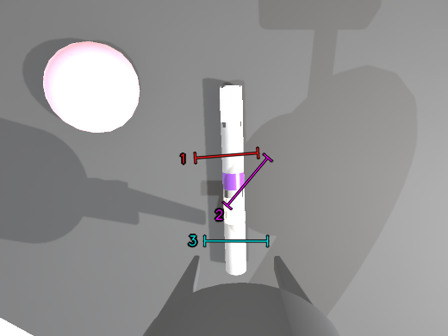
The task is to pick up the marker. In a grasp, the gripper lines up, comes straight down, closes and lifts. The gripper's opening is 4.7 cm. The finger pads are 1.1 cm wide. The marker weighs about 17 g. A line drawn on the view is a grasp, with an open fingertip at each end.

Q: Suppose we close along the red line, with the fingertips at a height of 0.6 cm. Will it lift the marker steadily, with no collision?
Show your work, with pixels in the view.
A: Open fingertips: [195, 157] and [257, 152]
Way in: clear.
The fingers overlap it by 1.0 cm from their tips.
Width at the pads: 1.5 cm
Once gripped, the pads press on it head-on.
Weight: about 17 g
Center of mass: [233, 183], 2.1 cm horizontally from the middle of where it's gripped
The pads can hold that.
Answer: Yes.
